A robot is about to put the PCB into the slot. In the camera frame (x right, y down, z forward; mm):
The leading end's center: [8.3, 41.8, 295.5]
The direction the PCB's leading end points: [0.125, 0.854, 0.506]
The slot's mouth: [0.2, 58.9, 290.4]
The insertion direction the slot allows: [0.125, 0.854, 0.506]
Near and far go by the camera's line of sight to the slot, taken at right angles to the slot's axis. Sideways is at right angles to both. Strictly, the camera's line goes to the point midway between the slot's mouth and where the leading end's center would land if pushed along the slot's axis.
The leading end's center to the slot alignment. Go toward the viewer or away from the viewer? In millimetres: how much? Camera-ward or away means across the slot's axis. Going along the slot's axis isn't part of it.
toward, 12.2 mm

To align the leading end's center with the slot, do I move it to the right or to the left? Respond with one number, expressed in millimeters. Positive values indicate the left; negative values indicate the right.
10.7

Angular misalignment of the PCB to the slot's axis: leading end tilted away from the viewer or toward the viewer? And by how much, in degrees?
0 degrees
